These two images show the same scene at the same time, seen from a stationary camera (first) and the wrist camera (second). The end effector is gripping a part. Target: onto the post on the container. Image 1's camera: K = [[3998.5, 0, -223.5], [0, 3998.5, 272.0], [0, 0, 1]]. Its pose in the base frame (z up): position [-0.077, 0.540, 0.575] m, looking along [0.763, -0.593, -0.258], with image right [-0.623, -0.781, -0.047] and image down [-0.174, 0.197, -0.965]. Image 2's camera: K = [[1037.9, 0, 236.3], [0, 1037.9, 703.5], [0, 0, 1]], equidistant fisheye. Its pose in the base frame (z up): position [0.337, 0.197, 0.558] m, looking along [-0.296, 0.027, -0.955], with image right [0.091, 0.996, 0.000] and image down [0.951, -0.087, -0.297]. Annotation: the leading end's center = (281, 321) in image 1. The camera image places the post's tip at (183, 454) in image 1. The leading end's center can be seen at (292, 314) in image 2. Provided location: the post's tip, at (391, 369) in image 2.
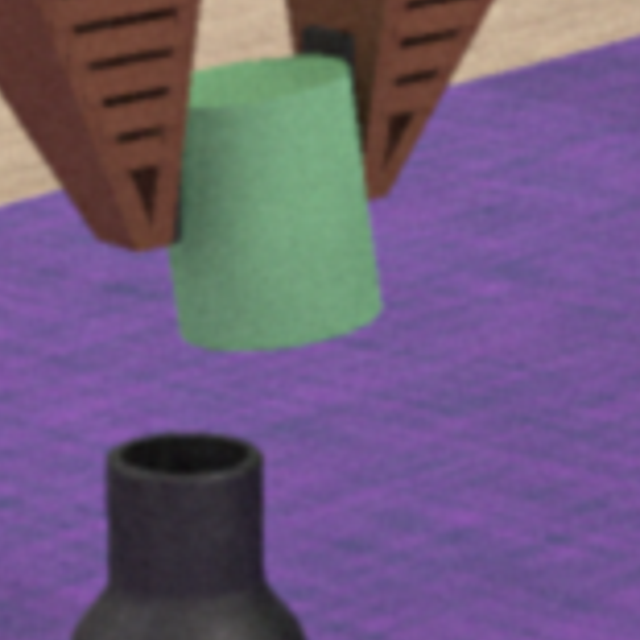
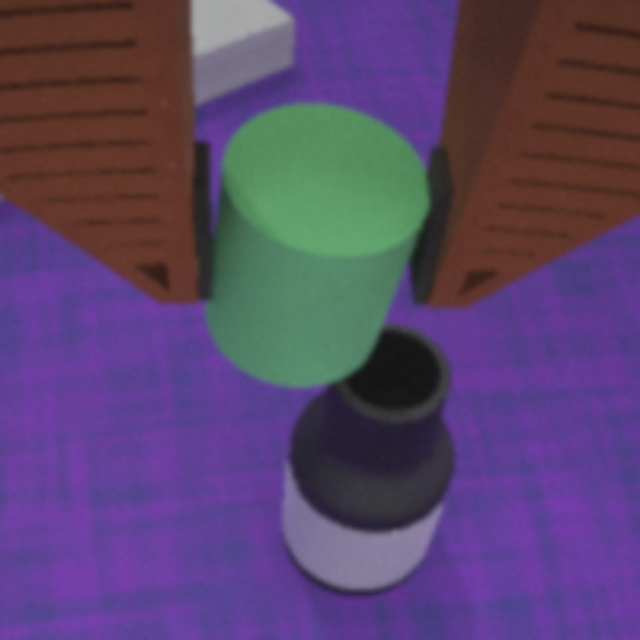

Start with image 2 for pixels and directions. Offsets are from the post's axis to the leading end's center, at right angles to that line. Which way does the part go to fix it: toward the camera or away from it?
Away from the camera, 2.9 mm.

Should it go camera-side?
No.

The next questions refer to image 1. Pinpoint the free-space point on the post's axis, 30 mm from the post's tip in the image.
(178, 206)

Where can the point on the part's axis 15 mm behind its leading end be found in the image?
(263, 200)

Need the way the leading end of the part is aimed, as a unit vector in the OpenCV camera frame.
[0.17, 0.96, 0.24]

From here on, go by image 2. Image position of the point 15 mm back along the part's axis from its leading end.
(308, 249)

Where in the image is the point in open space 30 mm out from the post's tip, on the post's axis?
(420, 233)

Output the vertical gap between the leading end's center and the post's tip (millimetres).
13.1

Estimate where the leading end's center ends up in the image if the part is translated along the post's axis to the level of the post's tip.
(288, 368)

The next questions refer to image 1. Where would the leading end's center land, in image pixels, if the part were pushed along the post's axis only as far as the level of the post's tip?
(282, 427)

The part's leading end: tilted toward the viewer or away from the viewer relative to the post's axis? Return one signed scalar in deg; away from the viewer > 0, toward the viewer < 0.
0

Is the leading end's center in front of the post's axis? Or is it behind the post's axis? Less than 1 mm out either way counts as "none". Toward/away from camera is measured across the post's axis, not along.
Behind

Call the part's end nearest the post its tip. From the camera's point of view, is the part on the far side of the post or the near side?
The far side
